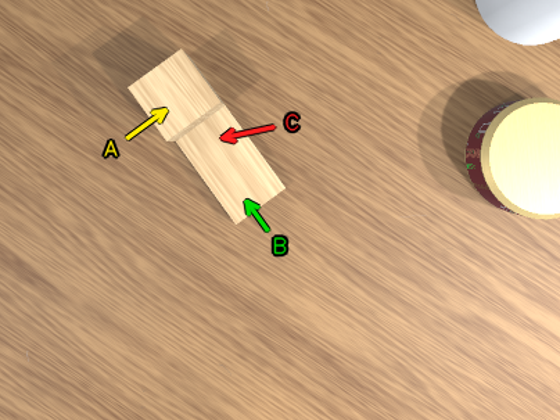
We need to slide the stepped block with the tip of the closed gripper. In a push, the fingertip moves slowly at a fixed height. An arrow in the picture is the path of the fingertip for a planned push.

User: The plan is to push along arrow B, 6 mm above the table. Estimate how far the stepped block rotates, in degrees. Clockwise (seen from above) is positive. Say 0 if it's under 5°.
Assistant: 0
